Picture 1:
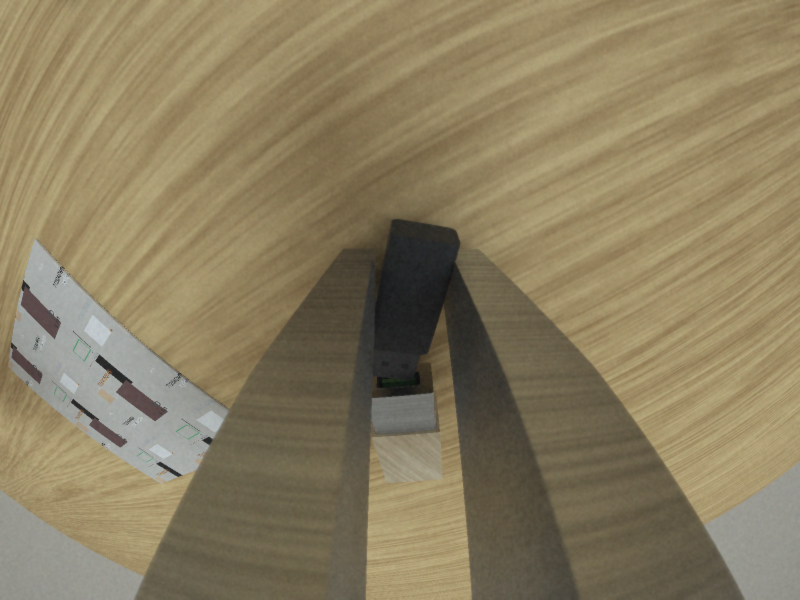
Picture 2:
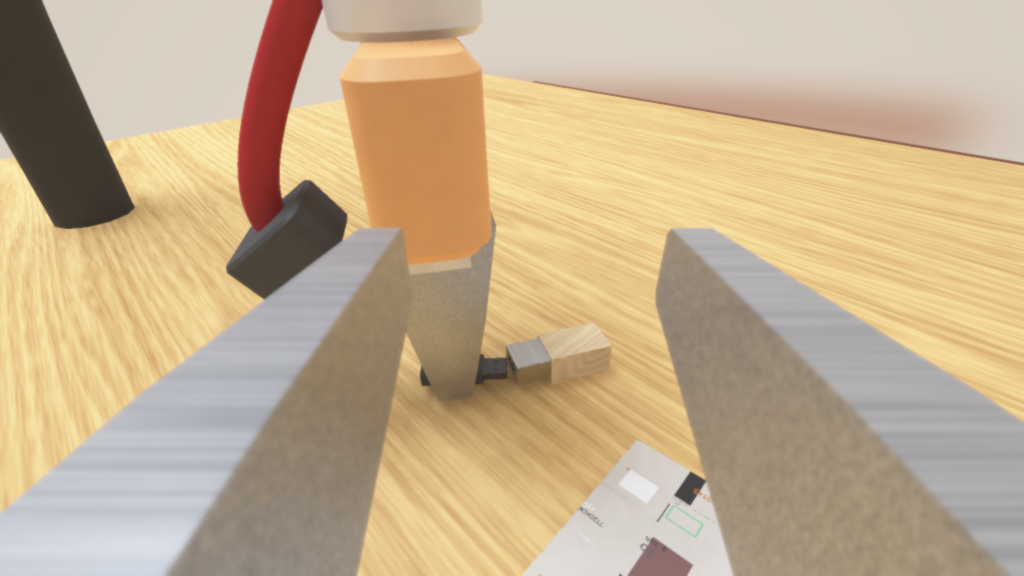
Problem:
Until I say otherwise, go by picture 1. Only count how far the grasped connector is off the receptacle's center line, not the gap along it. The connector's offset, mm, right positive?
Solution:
-1.5 mm
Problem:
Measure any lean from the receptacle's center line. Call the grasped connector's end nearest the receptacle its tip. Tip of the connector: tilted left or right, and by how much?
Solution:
Left by 17°
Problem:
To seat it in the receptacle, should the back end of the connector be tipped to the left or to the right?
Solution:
left
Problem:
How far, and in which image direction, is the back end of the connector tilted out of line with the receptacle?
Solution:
17° to the right
